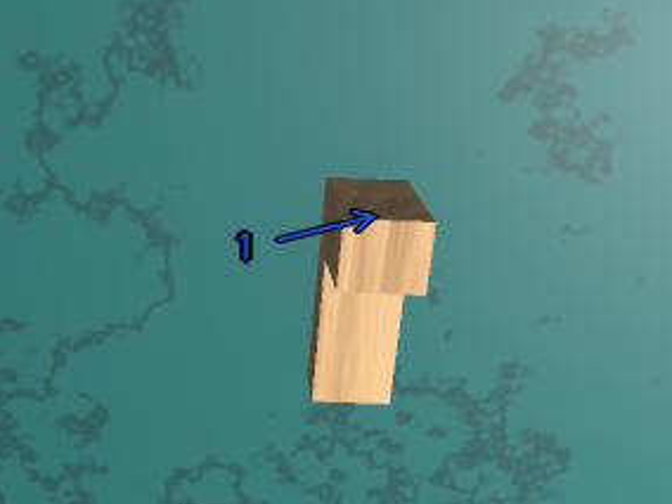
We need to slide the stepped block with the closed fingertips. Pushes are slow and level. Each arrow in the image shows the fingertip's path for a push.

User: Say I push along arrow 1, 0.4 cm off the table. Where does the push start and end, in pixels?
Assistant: From [278, 240] to [373, 216]

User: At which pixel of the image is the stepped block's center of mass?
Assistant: [364, 276]

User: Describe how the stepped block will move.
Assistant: It slides, and turns clockwise by about 35° (seen from above).
